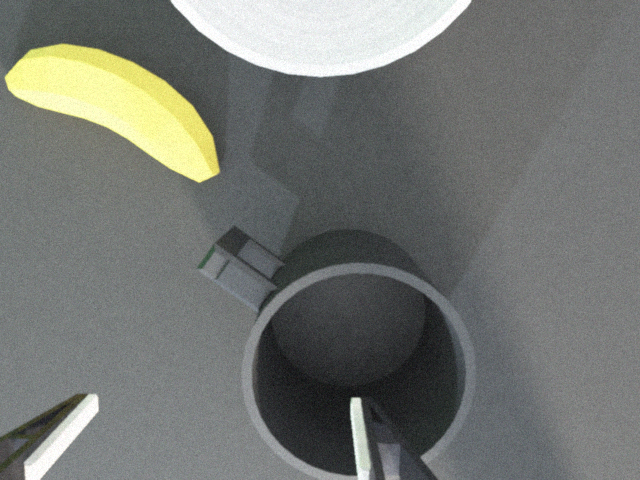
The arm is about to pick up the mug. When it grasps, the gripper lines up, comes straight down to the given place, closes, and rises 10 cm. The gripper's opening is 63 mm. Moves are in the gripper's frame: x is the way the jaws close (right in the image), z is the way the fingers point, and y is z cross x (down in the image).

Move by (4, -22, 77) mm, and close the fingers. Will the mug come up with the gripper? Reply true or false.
false
